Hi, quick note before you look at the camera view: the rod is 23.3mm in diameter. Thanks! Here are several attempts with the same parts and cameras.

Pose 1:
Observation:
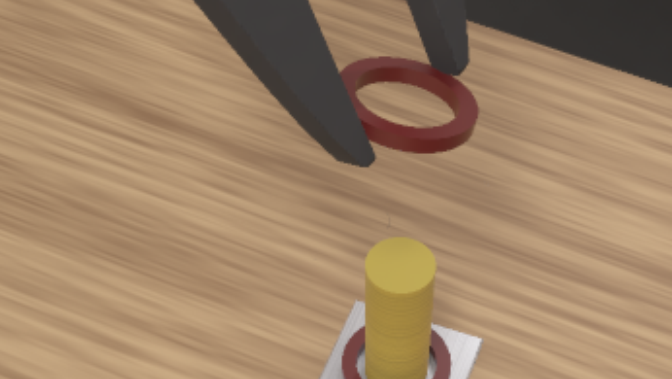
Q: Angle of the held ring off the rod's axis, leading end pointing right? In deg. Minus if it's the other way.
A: -9
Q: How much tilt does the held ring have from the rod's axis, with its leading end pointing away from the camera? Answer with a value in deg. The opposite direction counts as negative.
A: -14
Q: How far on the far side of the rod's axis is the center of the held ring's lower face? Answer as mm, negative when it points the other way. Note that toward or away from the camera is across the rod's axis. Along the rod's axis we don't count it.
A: -4
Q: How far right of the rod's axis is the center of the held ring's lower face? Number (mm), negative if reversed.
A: -1
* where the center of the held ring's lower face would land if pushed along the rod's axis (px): (397, 274)
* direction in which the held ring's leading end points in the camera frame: [-0.21, 0.69, 0.69]

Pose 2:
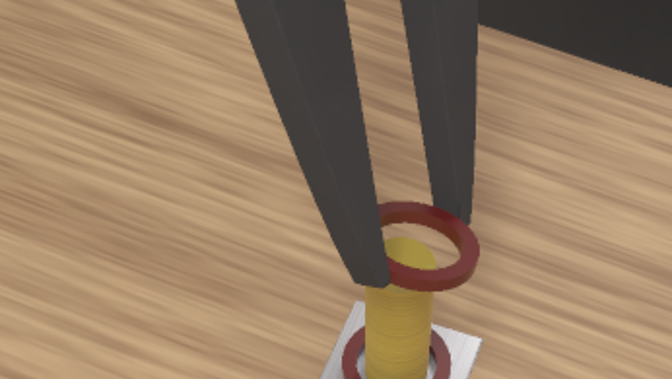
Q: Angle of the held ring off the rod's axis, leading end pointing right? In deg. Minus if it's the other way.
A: -9
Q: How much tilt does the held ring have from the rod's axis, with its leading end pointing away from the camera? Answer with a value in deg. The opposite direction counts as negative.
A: -14
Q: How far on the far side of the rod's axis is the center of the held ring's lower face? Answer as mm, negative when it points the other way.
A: -3
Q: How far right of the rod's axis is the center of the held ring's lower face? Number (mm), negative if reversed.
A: +5
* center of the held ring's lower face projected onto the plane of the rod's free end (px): (414, 273)
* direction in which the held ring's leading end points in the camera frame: [-0.21, 0.69, 0.69]

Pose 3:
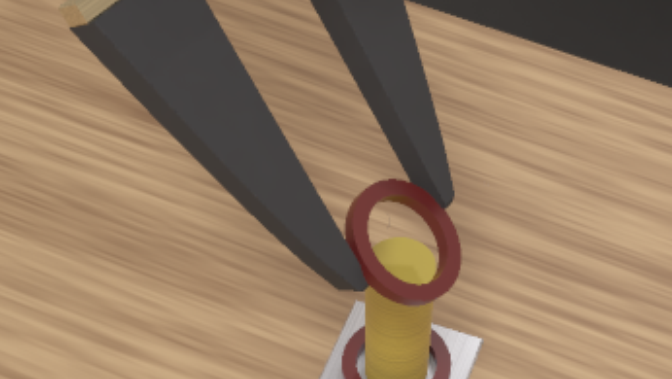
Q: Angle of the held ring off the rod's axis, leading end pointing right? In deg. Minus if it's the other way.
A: -32
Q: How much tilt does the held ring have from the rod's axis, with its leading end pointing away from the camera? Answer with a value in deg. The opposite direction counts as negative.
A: +10
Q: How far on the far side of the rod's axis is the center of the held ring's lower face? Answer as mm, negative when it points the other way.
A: -9
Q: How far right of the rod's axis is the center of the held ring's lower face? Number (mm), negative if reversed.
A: -1
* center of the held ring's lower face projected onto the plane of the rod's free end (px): (398, 287)
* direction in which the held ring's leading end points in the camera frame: [-0.57, 0.28, 0.77]

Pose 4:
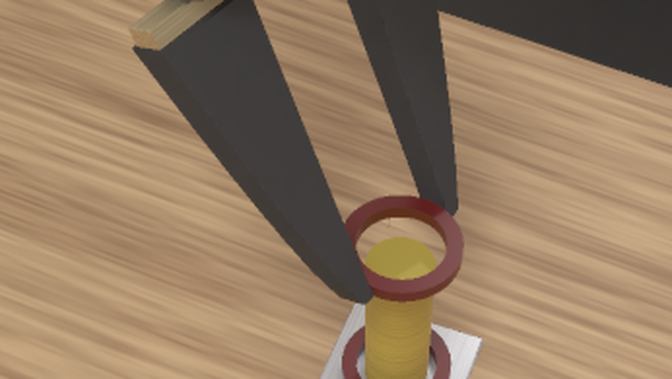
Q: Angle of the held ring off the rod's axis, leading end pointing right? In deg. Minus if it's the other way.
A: 0
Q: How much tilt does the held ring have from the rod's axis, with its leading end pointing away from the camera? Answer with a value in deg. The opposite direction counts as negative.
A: 0
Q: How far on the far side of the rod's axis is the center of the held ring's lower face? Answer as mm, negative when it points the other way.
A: 0
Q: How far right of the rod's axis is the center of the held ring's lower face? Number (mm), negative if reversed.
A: 0
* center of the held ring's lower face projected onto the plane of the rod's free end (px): (400, 264)
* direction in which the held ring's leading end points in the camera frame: [-0.05, 0.52, 0.85]
